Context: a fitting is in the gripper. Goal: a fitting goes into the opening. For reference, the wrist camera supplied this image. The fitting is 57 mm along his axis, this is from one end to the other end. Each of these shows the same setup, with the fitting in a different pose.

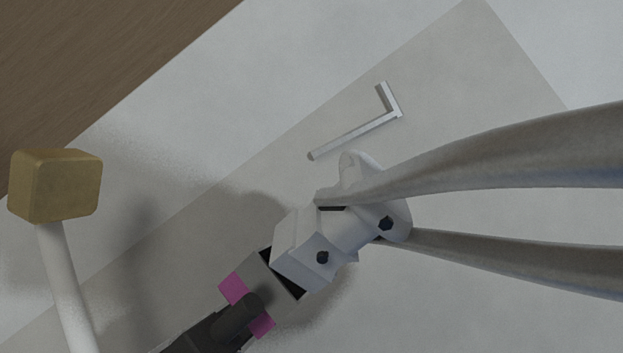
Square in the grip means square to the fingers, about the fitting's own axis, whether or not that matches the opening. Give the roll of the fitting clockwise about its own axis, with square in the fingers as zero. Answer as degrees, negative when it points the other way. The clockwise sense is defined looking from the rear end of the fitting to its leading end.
-0.1

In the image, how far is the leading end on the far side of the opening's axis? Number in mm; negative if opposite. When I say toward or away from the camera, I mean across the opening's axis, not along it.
-1.4
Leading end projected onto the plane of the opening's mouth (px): (285, 266)

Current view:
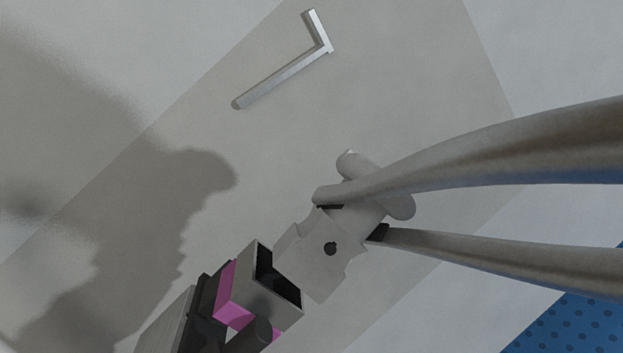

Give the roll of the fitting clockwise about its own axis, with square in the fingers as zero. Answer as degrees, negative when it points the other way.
12.4

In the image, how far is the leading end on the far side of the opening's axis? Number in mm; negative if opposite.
-8.6
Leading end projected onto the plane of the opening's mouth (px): (278, 288)

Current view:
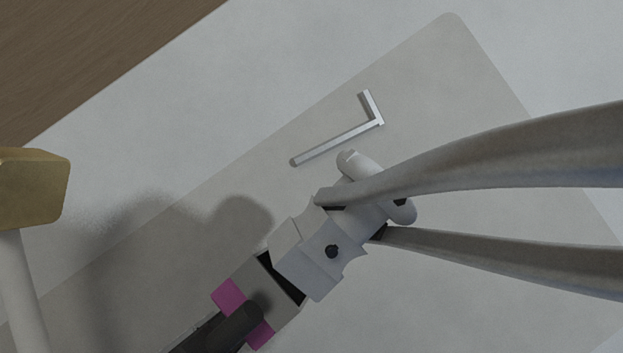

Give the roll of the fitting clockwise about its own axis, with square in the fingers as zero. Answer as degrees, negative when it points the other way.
1.4

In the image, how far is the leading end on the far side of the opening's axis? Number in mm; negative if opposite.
-6.2
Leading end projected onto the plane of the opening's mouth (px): (282, 277)

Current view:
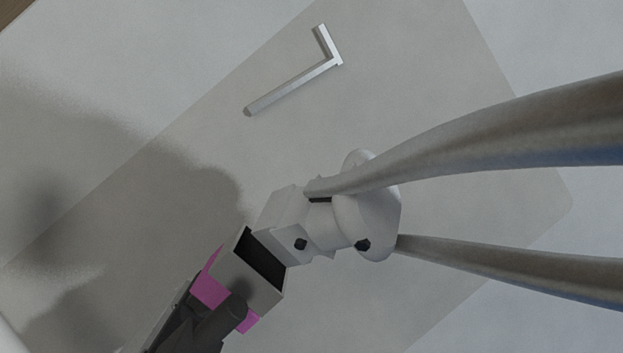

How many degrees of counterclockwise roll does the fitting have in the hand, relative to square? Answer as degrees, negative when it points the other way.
-2.6

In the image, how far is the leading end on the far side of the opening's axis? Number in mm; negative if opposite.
13.1
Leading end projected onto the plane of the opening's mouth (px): (265, 241)

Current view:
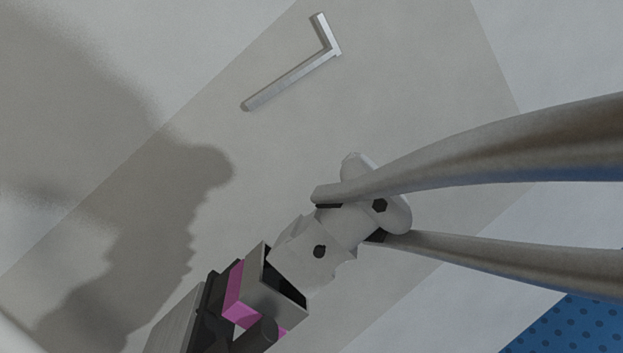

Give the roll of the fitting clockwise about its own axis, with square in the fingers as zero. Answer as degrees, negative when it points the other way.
17.0

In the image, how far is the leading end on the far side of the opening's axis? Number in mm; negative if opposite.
-6.6
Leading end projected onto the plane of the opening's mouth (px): (278, 278)
